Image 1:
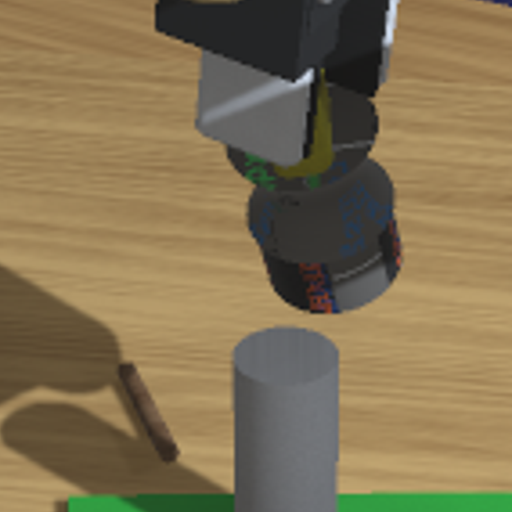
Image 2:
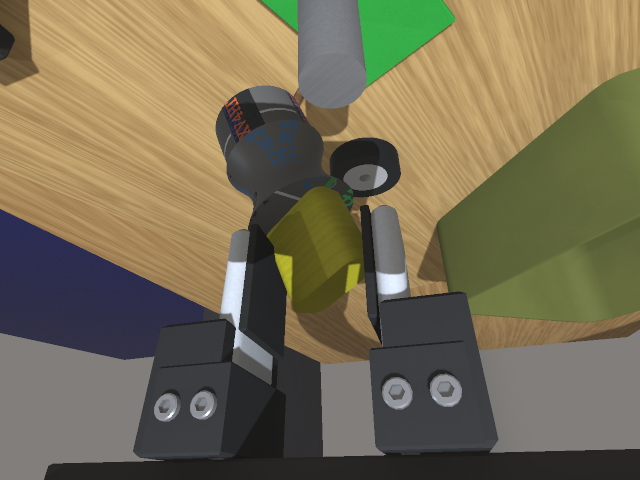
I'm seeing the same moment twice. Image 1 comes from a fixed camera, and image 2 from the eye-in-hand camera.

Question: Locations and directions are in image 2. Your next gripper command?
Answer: Tilt the gripped object's tail end 20 degrees left and 7 degrees to the far side, pivoting on its leading end. Shift the gripped object 25.0 mm right and 11.0 mm to the near side. Then slide it straight on.
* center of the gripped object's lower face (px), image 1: (335, 261)
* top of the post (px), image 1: (285, 355)
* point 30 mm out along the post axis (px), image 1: (285, 236)
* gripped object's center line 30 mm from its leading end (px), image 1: (311, 172)
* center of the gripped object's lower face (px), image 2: (259, 124)
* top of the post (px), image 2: (332, 82)
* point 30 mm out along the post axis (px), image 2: (336, 153)
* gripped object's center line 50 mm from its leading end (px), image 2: (311, 236)
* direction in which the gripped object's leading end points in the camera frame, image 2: [-0.37, -0.78, 0.50]
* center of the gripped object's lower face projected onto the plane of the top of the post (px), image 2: (260, 106)
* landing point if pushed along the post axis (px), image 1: (334, 293)
